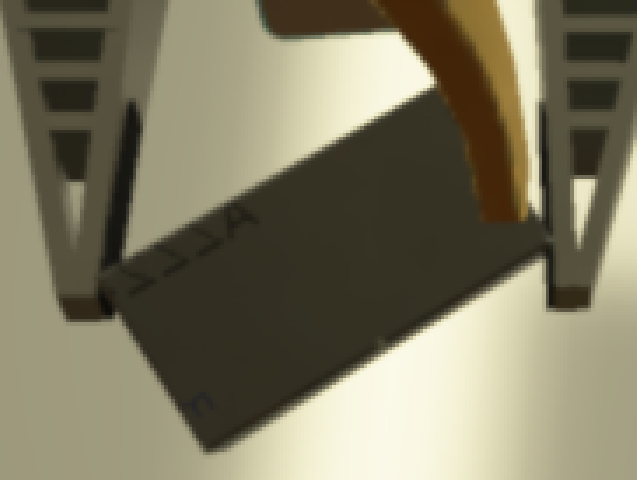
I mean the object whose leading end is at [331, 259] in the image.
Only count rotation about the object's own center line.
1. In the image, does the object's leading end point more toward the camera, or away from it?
Toward
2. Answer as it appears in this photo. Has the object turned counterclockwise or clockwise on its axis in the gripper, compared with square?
Counterclockwise
